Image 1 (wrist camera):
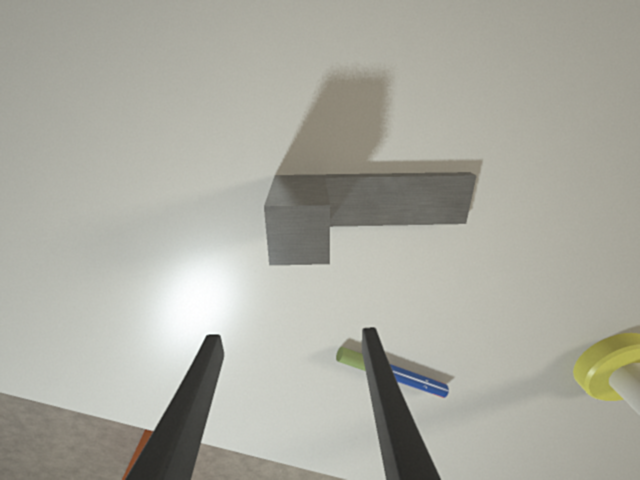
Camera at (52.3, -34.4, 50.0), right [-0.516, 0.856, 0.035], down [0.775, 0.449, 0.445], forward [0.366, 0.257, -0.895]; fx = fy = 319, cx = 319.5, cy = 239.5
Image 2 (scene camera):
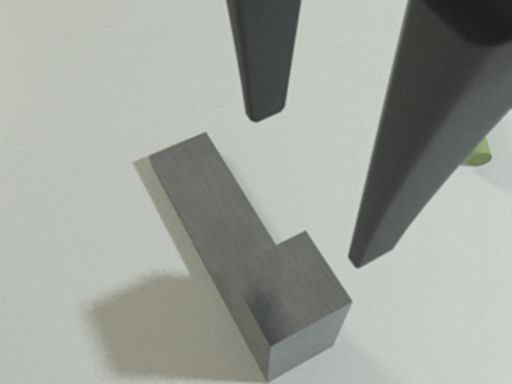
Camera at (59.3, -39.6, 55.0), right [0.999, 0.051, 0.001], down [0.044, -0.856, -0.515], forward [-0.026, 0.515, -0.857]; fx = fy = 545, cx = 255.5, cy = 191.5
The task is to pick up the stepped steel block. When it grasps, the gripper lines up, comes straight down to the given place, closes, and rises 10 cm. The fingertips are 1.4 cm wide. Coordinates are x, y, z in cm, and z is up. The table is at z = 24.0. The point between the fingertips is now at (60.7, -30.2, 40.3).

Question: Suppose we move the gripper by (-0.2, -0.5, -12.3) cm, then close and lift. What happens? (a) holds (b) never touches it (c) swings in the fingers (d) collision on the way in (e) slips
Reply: a

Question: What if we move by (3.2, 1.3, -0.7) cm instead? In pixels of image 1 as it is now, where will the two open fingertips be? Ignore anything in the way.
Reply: (223, 388) and (343, 382)

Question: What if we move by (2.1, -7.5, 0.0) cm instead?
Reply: (8, 307) and (162, 301)

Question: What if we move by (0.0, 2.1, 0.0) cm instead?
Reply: (268, 362) and (401, 356)

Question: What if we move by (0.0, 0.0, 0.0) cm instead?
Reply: (223, 343) and (362, 337)
